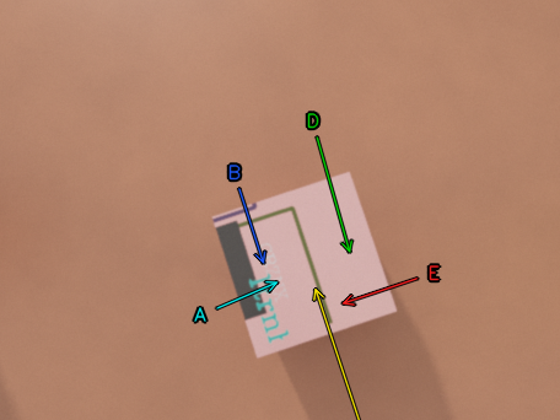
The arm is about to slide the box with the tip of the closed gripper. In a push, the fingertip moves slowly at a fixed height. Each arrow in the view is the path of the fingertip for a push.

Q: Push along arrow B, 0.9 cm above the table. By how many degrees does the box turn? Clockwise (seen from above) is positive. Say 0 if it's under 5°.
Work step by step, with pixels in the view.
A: The push goes from (239, 188) to (263, 262).
In the view, it goes mostly down.
The center of mass is at (308, 268).
The push's line passes left of the center of mass.
Pushing down, left of the center of mass, turns it counterclockwise.
Answer: -28
